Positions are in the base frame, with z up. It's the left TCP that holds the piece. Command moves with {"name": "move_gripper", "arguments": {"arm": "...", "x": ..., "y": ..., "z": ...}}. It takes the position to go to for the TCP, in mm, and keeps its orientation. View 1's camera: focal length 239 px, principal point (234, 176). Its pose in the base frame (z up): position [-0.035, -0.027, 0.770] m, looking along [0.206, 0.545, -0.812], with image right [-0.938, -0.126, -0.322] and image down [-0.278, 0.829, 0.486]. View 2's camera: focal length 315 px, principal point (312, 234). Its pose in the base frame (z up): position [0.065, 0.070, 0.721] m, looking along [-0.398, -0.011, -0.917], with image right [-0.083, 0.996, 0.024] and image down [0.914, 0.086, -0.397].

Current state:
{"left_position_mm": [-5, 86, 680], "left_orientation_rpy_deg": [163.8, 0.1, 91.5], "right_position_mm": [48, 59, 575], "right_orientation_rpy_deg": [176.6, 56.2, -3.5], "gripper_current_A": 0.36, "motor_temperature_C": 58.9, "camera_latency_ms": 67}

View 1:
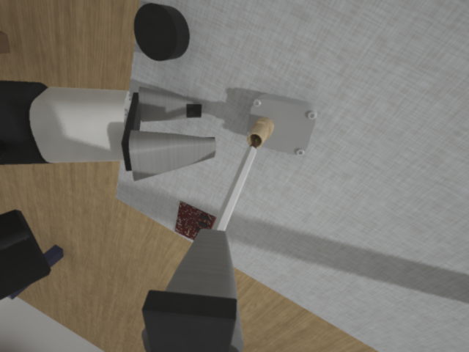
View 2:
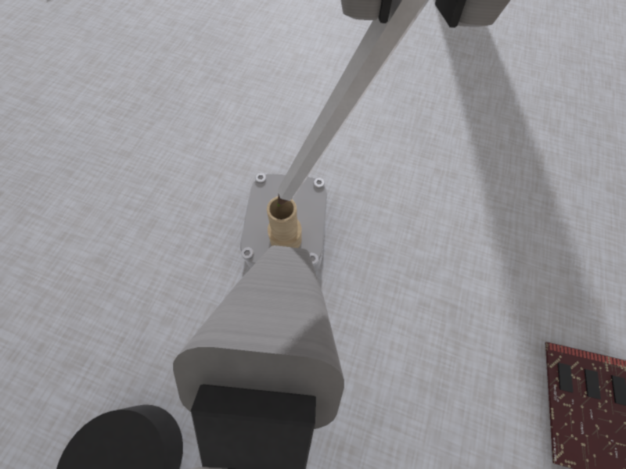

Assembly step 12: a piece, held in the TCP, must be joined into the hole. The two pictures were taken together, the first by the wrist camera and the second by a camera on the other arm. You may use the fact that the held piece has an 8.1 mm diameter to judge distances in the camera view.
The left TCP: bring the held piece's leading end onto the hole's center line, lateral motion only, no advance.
{"name": "move_gripper", "arguments": {"arm": "left", "x": -4, "y": 88, "z": 680}}
